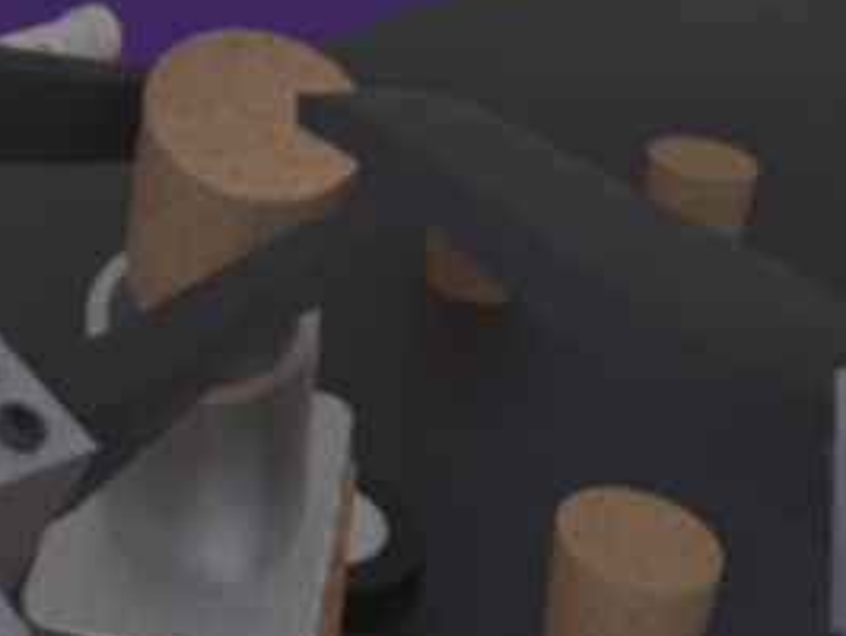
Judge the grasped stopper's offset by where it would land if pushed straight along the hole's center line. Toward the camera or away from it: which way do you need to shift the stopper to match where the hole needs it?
Toward
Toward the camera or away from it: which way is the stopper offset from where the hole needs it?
Away
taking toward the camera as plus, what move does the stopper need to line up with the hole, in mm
+3 mm
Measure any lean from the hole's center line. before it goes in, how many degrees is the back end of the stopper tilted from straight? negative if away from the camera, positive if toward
+8°
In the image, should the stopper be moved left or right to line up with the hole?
Left
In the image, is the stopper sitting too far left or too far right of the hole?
Right
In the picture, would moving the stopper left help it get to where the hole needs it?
Yes
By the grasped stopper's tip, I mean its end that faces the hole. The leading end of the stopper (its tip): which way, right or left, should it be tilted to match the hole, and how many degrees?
Right, 9°
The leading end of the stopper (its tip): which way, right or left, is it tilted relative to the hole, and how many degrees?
Left, 9°
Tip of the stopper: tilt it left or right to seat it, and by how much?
Right by 9°
